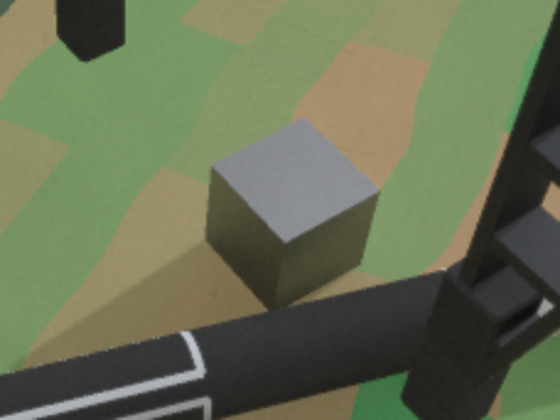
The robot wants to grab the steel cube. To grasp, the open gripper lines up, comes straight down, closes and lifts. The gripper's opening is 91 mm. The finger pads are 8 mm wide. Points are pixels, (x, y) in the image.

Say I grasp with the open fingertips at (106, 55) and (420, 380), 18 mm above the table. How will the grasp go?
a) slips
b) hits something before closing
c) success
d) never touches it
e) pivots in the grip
c
